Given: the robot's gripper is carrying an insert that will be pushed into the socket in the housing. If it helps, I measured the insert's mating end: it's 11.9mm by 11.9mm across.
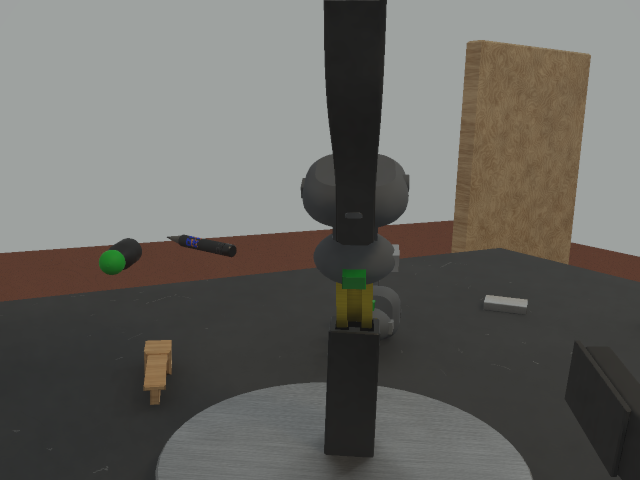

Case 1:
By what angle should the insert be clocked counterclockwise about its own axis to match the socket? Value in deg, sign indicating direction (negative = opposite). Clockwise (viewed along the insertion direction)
0

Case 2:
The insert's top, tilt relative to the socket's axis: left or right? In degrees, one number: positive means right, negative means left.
-2

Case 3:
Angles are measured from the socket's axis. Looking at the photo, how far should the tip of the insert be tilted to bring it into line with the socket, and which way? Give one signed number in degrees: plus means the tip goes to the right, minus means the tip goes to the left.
-2°

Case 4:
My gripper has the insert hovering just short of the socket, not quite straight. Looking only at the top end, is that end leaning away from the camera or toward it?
Toward the camera.
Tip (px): [354, 317]
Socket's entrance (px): [354, 324]
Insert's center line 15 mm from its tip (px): [354, 281]
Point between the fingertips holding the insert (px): [356, 212]
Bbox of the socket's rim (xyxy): [335, 317, 374, 331]
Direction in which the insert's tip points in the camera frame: [0.02, 0.85, 0.52]
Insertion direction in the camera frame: [-0.03, 0.98, 0.19]
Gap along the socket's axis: 2.7 mm
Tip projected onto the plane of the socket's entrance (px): [354, 324]
